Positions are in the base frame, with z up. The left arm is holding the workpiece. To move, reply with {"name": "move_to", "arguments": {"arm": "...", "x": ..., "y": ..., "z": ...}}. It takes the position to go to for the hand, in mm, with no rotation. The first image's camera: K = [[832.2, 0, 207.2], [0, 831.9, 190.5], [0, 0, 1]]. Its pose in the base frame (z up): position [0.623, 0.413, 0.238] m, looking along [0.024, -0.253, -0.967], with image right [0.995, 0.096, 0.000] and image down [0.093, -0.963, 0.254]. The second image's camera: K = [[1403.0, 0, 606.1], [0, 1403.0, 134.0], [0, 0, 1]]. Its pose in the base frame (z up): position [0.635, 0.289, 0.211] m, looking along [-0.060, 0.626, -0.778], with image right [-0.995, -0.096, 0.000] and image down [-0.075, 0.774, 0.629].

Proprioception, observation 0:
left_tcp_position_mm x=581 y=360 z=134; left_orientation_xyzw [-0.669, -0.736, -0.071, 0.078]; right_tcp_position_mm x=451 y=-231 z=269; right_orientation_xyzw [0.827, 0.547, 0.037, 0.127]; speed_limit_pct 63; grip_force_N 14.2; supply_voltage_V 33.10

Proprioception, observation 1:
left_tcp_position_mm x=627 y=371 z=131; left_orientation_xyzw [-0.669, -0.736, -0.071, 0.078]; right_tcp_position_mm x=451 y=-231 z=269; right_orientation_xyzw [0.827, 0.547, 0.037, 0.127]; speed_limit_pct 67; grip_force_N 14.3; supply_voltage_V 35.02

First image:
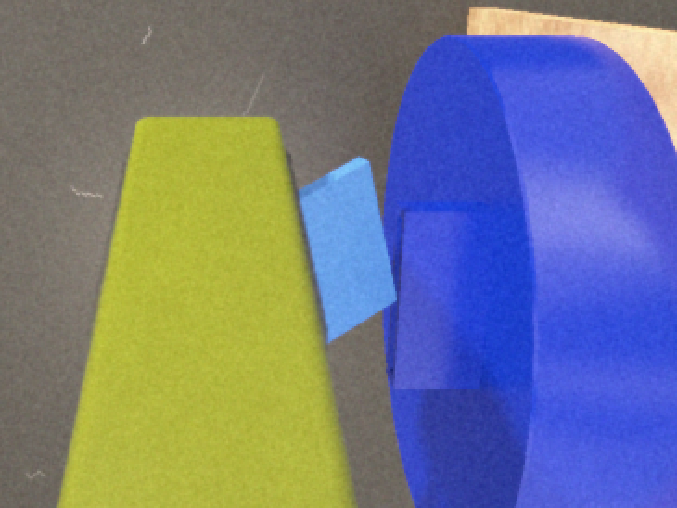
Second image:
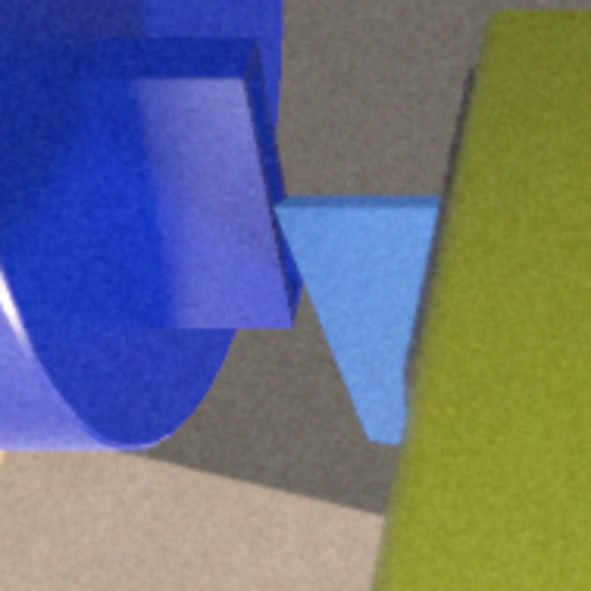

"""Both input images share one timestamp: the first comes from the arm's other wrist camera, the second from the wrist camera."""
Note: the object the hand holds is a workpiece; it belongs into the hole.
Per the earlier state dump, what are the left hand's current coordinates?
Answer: x=627 y=371 z=131
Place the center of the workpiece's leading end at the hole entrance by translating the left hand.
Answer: {"name": "move_to", "arguments": {"arm": "left", "x": 632, "y": 360, "z": 127}}
